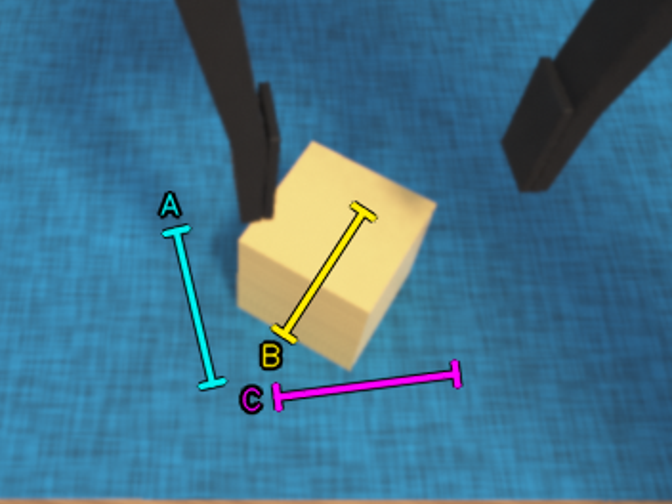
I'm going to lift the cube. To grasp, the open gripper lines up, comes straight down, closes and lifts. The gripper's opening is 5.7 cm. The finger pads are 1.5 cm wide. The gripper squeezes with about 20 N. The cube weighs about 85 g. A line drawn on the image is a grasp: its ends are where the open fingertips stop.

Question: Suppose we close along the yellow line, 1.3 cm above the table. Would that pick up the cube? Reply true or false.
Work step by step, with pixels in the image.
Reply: Open fingertips: [284, 334] and [363, 211]
Way in: clear.
The fingers overlap it by 3.2 cm from their tips.
Width at the pads: 4.5 cm
Once gripped, the pads press on it head-on.
Weight: about 85 g
Center of mass: [331, 257], 0.1 cm horizontally from the middle of where it's gripped
The pads can hold that.
Answer: true
